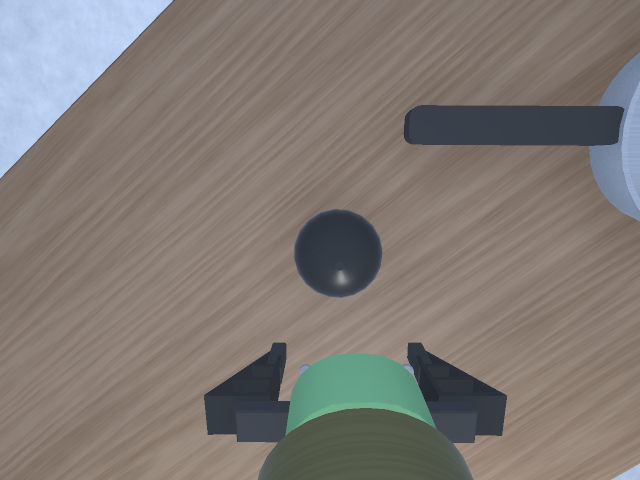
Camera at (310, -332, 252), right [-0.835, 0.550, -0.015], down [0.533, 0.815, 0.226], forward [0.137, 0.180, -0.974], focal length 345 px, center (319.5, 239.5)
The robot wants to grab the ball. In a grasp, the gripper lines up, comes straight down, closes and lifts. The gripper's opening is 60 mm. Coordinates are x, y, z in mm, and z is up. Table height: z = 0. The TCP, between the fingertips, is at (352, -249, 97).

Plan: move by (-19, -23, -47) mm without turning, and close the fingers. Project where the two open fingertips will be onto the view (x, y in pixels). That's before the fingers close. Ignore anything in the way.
(299, 265) and (397, 265)

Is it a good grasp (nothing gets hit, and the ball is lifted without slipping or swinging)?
No

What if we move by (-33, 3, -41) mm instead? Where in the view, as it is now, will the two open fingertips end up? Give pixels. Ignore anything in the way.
(341, 291) and (441, 291)

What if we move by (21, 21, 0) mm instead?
(275, 401) and (391, 401)
